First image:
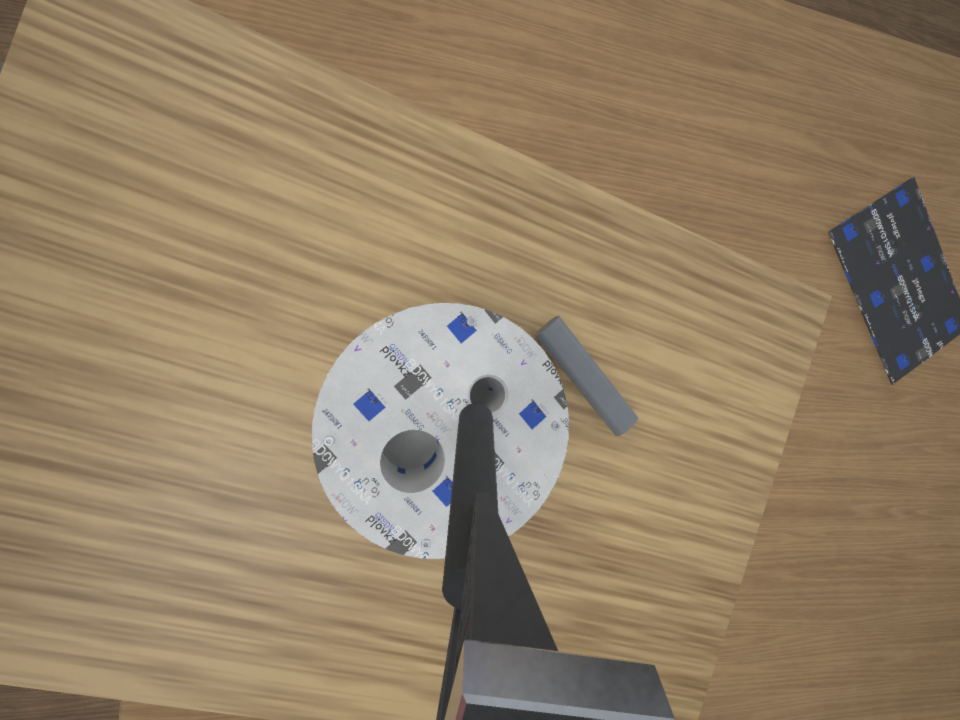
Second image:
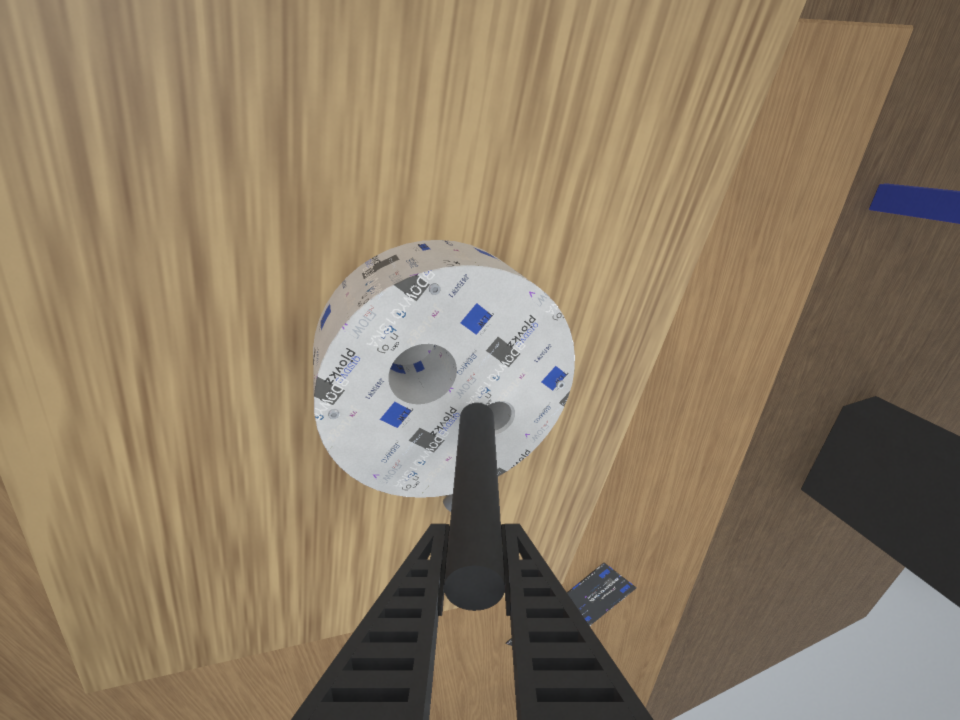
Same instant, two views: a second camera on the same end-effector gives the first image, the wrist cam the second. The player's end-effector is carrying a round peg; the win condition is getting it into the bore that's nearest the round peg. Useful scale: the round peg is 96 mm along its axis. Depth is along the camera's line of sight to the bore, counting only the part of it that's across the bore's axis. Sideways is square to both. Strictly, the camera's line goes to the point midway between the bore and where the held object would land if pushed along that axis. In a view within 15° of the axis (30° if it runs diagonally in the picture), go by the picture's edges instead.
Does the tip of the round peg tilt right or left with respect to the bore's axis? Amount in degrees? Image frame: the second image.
Right, 14 deg
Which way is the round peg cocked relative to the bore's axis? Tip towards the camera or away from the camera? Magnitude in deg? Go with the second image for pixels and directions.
Away, 17 deg
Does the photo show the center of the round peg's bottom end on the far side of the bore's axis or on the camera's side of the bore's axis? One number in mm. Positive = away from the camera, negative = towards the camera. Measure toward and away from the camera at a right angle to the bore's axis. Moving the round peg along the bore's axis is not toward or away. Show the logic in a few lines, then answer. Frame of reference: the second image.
The second image: tip at (476, 417), bore at (496, 418)
The first image: tip at (475, 418), bore at (488, 395)
Let g be the gap along the axis, d the offset away from the second image's camera, and s the offset to the right in the second image
s ≈ -8.1 mm
In the second image it looks -5.2 mm out along the axis: 0.68 g + 0.73 d + 0.02 s = -5.2
In the first image it looks 12.7 mm across the axis (down is positive): -0.75 d - 0.66 s = 12.7
Solving: g = 3.1 mm, d = -9.8 mm
Answer: -9.8
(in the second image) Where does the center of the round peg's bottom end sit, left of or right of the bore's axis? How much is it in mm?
Left, 8.1 mm
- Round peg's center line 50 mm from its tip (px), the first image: (474, 483)
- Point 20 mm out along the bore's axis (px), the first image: (498, 401)
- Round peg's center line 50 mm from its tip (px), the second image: (476, 482)
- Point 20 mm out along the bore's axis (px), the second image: (511, 443)
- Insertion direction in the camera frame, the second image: [-0.34, -0.46, 0.82]
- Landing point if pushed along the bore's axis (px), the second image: (474, 414)
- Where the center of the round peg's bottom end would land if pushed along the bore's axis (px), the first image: (474, 417)
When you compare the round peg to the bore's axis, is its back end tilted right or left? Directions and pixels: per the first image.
Left
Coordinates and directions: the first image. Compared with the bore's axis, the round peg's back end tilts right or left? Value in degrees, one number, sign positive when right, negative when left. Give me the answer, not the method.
-11
